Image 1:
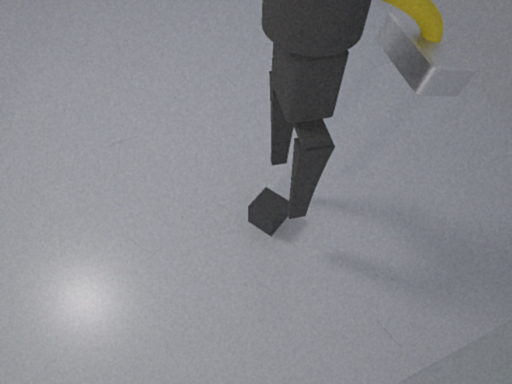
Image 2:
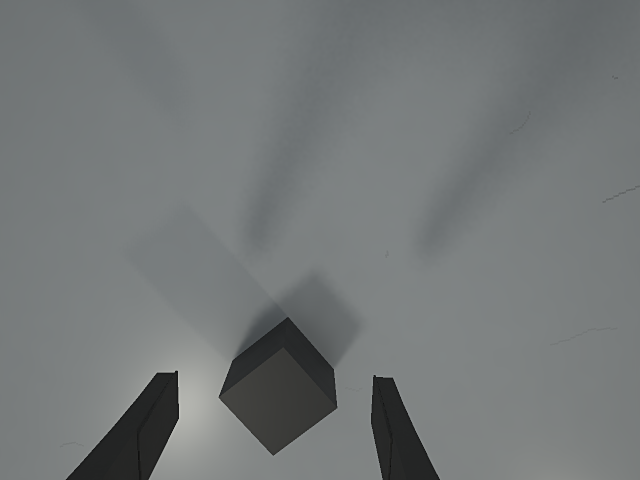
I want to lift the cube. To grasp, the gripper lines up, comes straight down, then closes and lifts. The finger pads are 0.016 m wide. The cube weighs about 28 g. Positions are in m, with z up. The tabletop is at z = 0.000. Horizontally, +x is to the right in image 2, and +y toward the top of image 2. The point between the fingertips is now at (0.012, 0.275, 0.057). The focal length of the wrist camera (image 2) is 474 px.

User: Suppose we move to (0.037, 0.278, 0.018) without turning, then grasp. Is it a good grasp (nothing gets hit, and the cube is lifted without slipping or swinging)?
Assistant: No.

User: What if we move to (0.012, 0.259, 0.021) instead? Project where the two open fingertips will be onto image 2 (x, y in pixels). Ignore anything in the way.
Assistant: (206, 385) and (360, 388)

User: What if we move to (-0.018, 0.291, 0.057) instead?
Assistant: (77, 350) and (275, 354)

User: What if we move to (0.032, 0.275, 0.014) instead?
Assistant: (257, 339) and (407, 343)
